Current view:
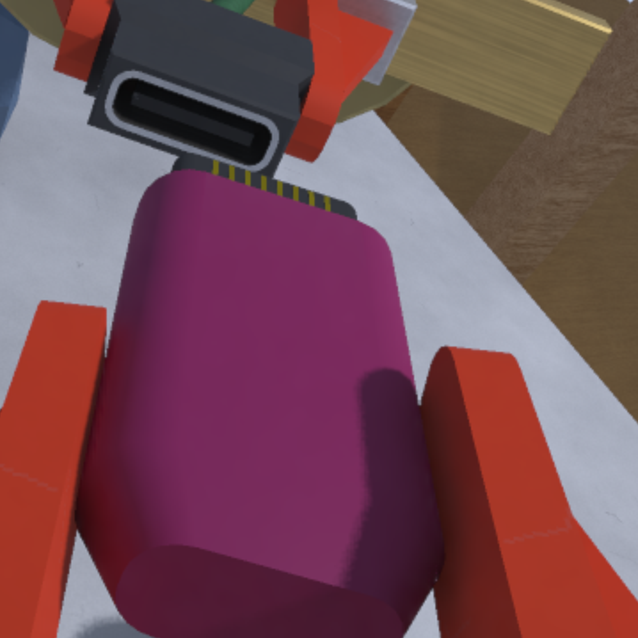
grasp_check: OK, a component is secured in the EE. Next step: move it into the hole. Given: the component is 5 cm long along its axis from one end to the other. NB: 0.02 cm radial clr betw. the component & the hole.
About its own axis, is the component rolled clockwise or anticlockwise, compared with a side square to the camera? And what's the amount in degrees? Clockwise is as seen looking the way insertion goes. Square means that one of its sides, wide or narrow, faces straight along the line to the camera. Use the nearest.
clockwise, 20°
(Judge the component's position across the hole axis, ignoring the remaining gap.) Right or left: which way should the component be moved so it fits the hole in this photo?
left
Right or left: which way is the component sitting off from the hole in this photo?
right
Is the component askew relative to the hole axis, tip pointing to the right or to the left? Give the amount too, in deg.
0°
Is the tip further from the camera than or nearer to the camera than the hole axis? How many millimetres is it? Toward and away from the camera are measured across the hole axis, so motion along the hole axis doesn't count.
nearer, 2.9 mm
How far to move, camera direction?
2.9 mm away from the camera.
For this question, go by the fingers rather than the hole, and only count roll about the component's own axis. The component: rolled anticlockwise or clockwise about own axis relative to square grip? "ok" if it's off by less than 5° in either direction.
clockwise
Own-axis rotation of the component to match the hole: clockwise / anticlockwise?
clockwise
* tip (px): [262, 200]
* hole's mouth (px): [192, 122]
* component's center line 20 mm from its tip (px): [261, 321]
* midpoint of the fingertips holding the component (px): [265, 362]
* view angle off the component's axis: 27°
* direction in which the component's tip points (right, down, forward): [0.07, -0.58, 0.81]
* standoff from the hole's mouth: 23.1 mm
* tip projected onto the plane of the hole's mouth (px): [262, 101]
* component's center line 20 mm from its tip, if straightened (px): [261, 321]
